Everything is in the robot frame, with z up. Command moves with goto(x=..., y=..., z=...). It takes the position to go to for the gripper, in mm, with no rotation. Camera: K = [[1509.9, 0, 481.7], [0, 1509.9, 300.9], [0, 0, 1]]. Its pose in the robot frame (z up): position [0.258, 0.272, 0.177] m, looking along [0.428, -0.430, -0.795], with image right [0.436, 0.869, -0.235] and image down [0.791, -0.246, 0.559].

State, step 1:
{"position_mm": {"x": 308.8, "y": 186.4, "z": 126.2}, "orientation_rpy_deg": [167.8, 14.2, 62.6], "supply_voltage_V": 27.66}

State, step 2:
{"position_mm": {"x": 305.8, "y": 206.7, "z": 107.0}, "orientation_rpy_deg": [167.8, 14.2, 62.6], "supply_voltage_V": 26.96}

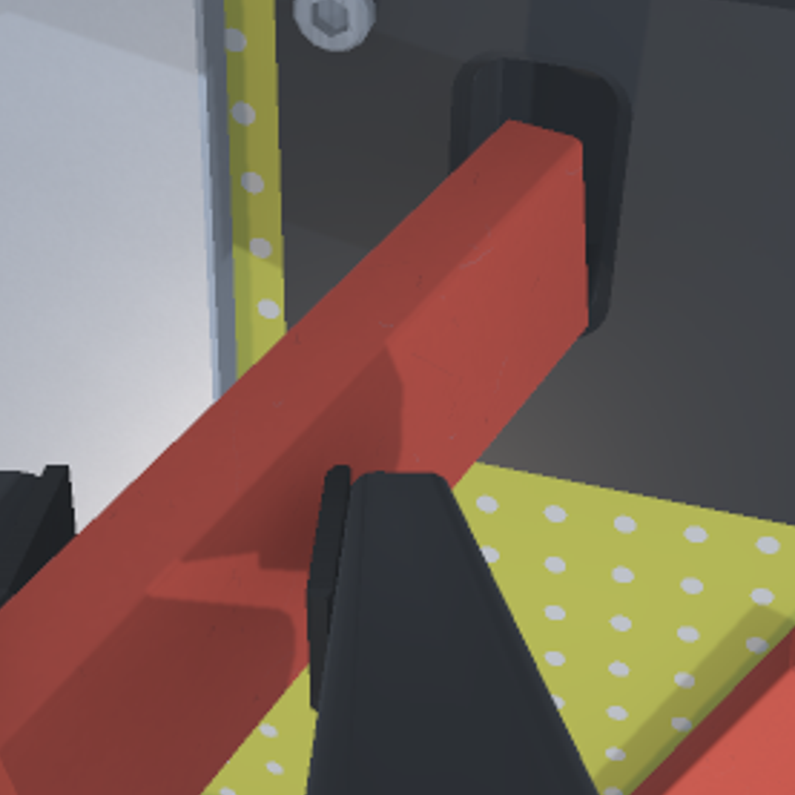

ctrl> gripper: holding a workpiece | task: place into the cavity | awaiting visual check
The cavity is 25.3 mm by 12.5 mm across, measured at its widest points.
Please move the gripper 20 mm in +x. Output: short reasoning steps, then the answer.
Now at {"x": 305.8, "y": 206.7, "z": 107.0}
Move by {"x": 20.0, "y": 0.0, "z": 0.0}
x: 305.8 + 20.0 = 325.8
y: 206.7 + 0.0 = 206.7
z: 107.0 + 0.0 = 107.0
Answer: goto(x=325.8, y=206.7, z=107.0)
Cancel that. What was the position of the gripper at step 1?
{"x": 308.8, "y": 186.4, "z": 126.2}
